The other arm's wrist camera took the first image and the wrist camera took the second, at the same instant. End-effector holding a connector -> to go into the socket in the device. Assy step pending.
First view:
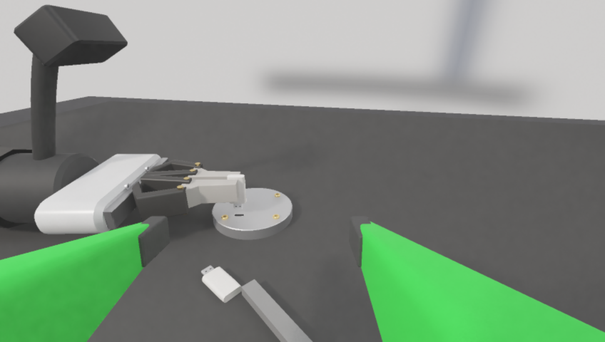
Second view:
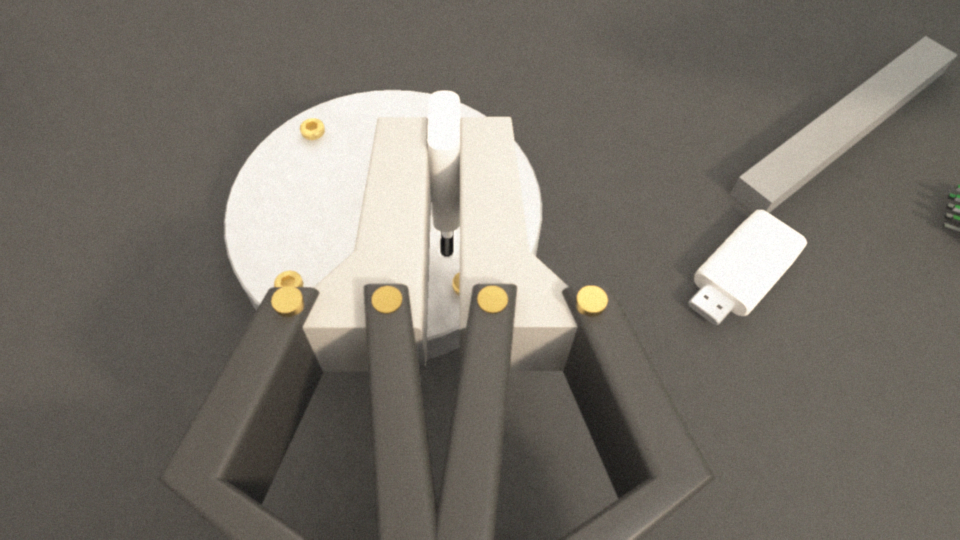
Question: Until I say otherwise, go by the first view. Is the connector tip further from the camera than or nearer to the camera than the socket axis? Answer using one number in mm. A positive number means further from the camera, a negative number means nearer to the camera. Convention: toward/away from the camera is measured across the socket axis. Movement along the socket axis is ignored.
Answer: 0
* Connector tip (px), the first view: (238, 208)
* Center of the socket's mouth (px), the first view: (239, 215)
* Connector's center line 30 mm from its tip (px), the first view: (236, 179)
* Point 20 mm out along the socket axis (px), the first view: (237, 196)
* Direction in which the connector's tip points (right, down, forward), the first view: [-0.02, 0.91, 0.42]
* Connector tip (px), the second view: (447, 223)
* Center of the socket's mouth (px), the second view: (447, 240)
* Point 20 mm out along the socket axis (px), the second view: (444, 187)
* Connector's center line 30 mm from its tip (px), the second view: (444, 130)
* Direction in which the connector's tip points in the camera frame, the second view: [0.00, 0.52, 0.86]
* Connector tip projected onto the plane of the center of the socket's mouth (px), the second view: (448, 240)
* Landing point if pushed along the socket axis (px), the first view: (239, 215)

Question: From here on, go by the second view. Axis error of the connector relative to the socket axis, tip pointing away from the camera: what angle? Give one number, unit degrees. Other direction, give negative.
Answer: 0
